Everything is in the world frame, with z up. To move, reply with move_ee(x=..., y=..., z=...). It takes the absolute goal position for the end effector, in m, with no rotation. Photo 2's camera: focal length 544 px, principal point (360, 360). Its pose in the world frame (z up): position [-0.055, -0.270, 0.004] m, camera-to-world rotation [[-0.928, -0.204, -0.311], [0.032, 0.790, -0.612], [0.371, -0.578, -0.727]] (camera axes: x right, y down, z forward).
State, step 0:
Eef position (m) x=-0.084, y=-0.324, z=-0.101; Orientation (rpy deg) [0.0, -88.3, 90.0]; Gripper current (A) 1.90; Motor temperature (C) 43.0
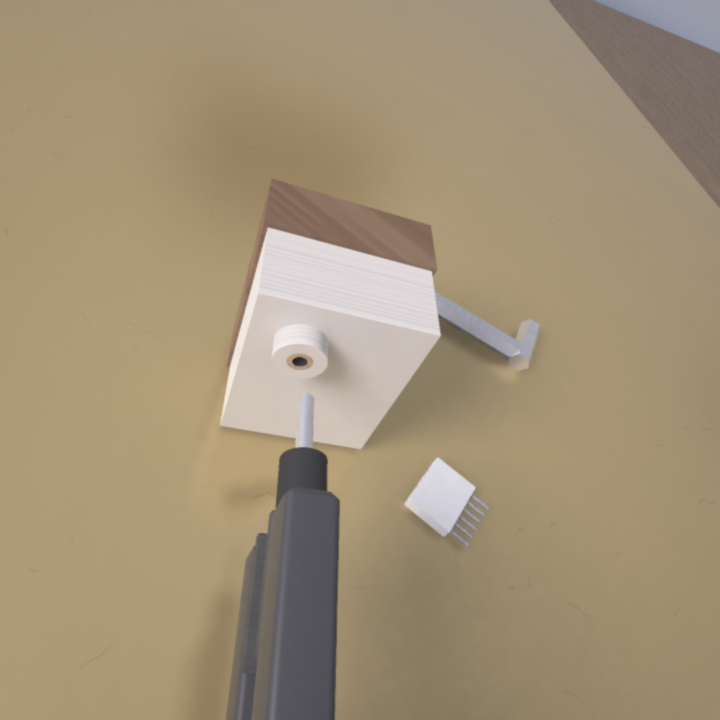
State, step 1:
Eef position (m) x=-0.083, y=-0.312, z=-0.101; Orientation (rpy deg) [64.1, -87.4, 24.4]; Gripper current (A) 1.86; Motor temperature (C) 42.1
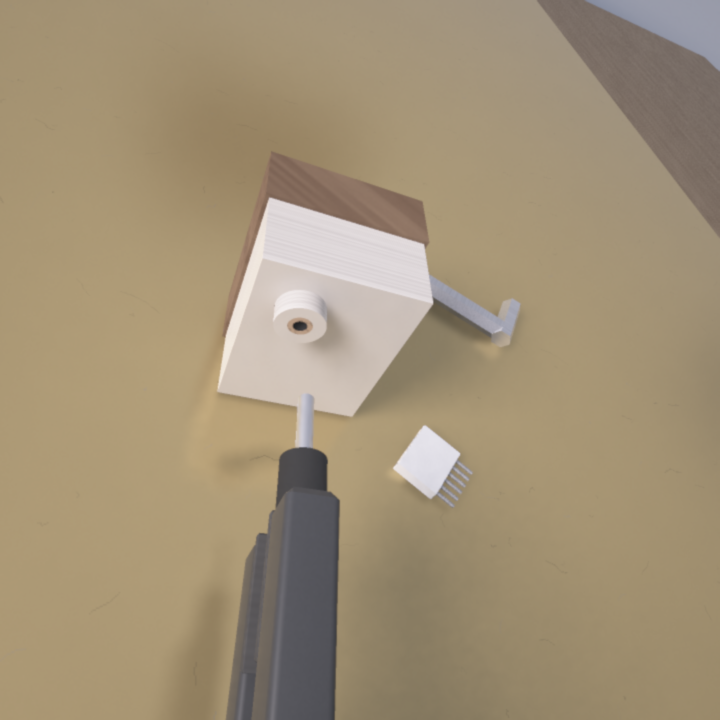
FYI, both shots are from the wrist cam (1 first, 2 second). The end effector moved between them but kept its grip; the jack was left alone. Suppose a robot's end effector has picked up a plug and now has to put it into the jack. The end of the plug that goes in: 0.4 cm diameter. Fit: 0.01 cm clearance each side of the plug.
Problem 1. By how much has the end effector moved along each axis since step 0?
x=0.001, y=0.012, z=0.000
